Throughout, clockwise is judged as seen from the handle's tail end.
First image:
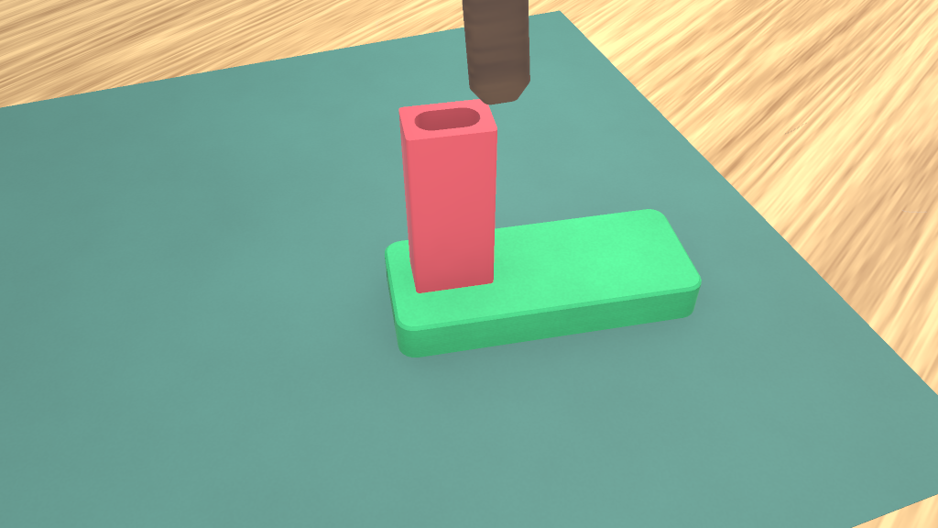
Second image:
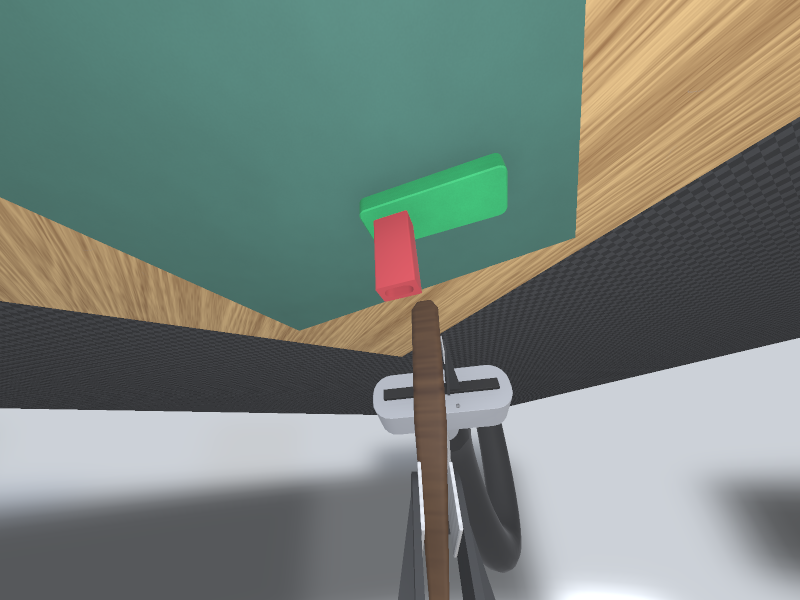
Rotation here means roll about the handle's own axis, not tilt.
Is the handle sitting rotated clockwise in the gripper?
no
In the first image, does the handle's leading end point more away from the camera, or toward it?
away
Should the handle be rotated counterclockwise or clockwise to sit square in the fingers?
clockwise
